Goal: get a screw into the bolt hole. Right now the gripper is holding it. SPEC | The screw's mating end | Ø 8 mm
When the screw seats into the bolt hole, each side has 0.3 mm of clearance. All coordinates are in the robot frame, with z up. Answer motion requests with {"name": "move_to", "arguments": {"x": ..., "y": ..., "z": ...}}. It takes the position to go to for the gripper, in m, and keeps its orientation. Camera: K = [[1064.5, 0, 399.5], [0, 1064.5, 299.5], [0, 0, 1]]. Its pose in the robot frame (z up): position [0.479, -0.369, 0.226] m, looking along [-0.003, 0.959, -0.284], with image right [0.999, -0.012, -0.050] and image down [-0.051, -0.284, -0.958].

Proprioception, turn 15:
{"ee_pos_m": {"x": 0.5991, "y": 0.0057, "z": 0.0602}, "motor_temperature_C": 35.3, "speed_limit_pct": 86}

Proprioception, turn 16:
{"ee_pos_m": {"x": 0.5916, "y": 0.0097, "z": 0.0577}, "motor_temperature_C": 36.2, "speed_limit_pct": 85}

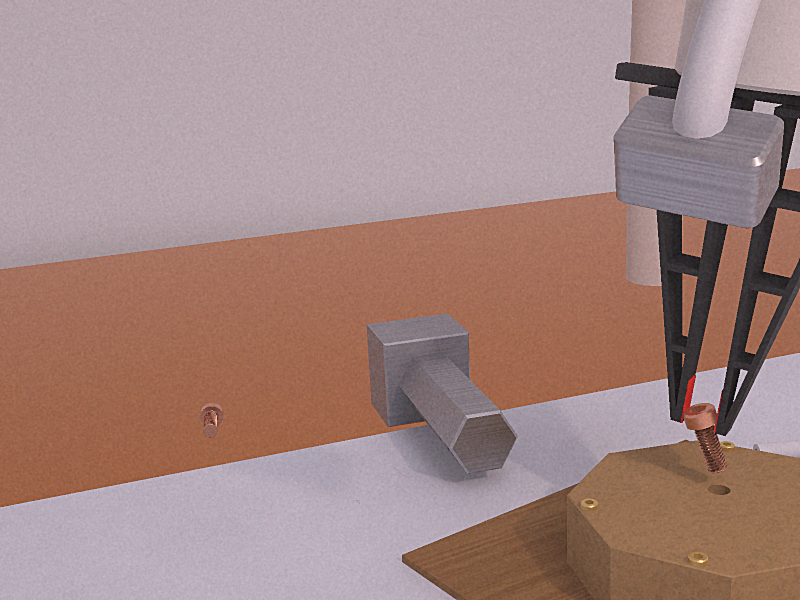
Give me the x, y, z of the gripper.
{"x": 0.5916, "y": 0.0097, "z": 0.0577}
